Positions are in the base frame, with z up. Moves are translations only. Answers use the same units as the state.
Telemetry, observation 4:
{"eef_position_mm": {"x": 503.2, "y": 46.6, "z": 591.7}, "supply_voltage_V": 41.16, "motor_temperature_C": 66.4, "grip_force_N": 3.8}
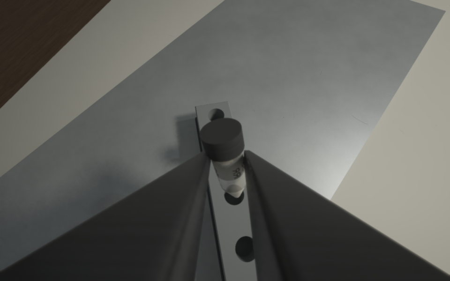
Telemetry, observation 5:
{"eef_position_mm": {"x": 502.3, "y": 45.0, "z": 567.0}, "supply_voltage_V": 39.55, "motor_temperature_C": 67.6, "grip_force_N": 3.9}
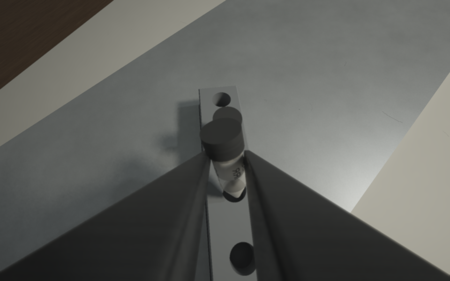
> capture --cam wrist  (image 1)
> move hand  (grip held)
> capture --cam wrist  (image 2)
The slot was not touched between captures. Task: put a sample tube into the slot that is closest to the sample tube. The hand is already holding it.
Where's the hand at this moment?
{"x": 502.3, "y": 45.0, "z": 567.0}
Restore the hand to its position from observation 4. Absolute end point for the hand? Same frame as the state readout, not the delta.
{"x": 503.2, "y": 46.6, "z": 591.7}
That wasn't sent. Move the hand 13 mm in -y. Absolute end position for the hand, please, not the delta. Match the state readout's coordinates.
{"x": 502.3, "y": 32.0, "z": 567.0}
